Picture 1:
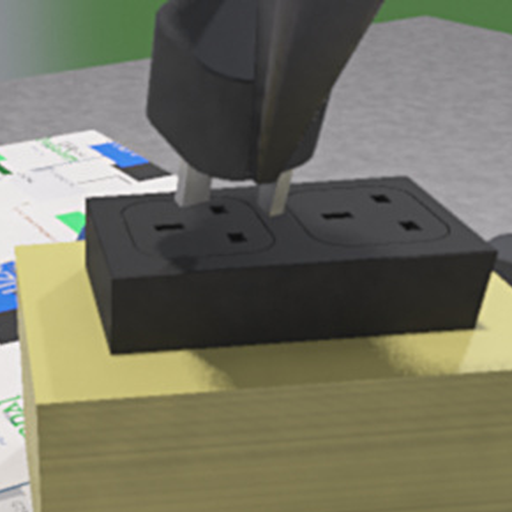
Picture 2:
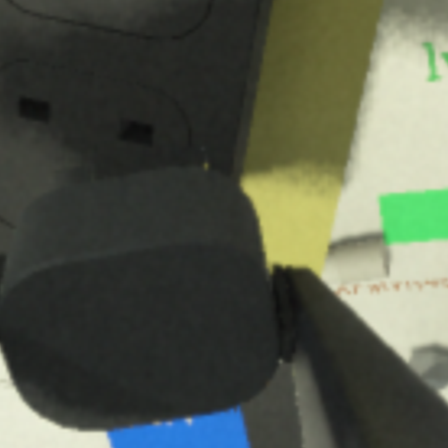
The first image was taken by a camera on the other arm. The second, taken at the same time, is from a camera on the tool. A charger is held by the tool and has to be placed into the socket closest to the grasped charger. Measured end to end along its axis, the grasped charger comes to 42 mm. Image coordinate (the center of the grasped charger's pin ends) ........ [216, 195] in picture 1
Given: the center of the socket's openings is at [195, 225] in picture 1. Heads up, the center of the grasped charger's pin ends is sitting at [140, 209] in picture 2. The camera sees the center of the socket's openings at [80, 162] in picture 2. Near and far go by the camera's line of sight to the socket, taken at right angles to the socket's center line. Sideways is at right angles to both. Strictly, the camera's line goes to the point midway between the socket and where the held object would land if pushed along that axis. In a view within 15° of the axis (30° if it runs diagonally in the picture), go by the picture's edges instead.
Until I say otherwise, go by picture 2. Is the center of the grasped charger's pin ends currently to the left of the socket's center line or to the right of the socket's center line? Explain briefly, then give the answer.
Leading end at [140, 209], socket at [80, 162]
Gap along the axis ≈ 14.4 mm
Pushed straight in, it lands at [159, 176]
Its miss has a component of 73.7 px to the right
Scale that way ≈ 4.89 px/mm
Offset = 73.7 / 4.89 = 15.1 mm
=> right

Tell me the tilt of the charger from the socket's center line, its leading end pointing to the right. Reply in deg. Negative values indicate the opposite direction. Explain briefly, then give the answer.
Leading end at [140, 209]
30 mm back along its center line: [139, 299]
If it were straight, that would be at [92, 293]
The difference has a component of 41.1 px to the right
At about 6.08 px/mm, that's 41.1 / 6.08 = 6.8 mm
Its tail end leans asin(6.8 / 30) = 13° that way, so its leading end points to the left
=> -13

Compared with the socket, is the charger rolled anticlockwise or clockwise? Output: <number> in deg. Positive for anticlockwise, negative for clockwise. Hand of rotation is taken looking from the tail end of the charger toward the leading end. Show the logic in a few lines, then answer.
Across its leading end, its midline runs from [69, 222] to [213, 196]
Matched to the socket, that would run from [67, 202] to [214, 217]
So it's rolled about 18° anticlockwise
=> 18
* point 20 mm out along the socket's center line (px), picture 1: [200, 154]
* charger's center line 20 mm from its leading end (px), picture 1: [229, 123]
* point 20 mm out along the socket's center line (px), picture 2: [47, 207]
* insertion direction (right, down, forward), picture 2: [0.17, -0.42, 0.89]
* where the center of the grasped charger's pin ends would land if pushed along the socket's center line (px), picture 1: [211, 247]
